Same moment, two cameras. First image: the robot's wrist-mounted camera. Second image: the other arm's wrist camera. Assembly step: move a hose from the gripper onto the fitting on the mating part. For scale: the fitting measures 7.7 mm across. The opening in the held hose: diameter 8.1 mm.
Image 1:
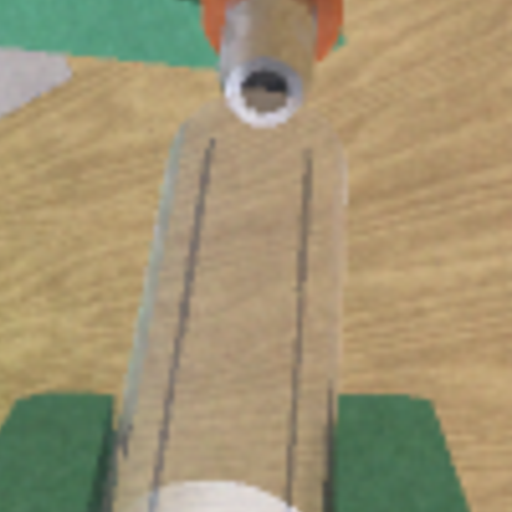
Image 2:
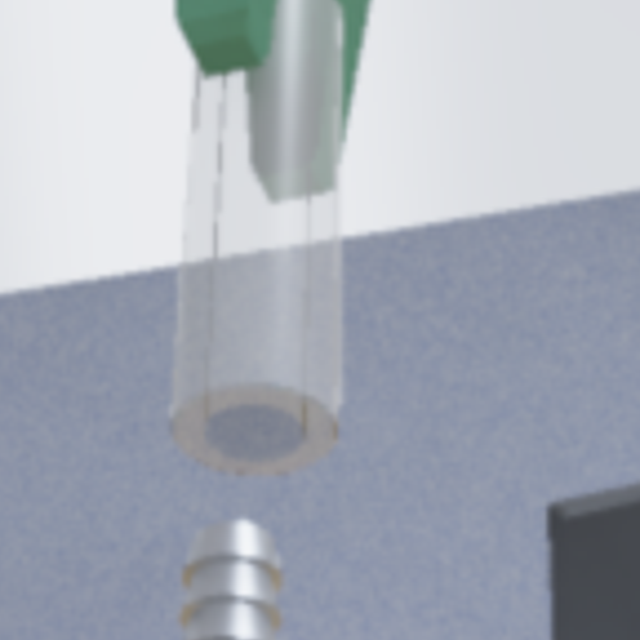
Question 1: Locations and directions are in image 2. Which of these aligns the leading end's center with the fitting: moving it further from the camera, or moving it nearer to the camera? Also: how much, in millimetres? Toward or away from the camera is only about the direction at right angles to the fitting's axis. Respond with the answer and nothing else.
0.6 mm further
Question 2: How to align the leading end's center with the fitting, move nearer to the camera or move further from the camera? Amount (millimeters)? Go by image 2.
0.6 mm further
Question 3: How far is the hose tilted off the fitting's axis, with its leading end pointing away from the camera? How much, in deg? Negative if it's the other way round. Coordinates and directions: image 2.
0
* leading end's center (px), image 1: [257, 169]
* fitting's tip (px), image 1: [264, 92]
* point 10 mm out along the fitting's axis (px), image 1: [258, 154]
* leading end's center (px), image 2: [254, 433]
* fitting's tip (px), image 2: [233, 542]
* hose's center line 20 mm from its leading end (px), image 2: [261, 235]
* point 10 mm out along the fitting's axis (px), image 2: [238, 432]
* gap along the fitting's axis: 9.6 mm
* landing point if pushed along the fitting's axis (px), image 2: [250, 538]
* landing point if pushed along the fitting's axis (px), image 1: [263, 108]
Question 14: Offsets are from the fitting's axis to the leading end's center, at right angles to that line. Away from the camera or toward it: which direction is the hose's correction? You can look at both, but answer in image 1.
Toward the camera.
